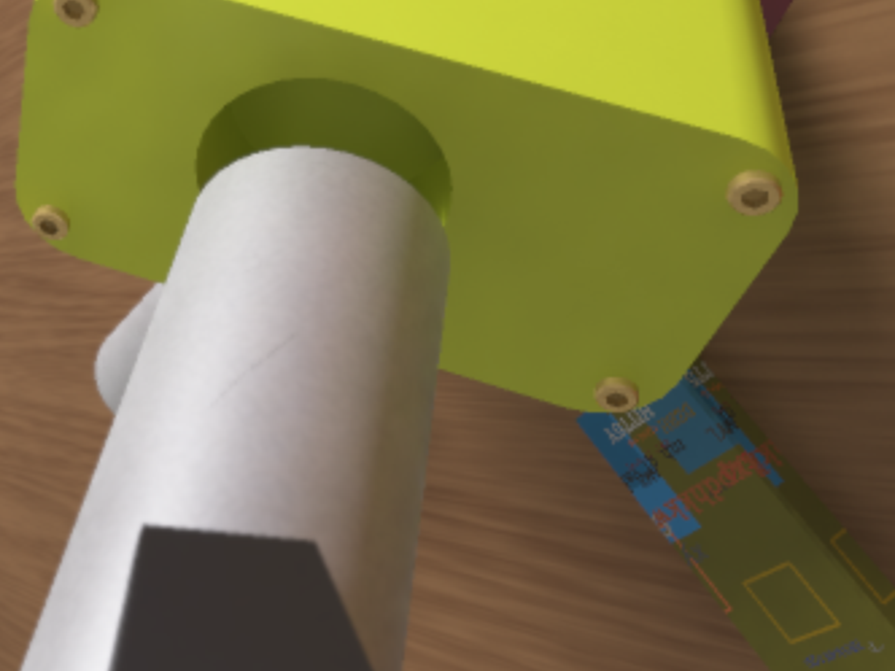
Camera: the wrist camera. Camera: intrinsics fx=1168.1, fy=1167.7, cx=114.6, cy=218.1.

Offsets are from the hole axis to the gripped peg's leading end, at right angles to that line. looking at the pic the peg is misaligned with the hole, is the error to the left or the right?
to the right
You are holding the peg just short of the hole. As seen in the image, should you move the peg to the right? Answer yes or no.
No
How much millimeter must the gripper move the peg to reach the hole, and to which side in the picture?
1.4 mm to the left
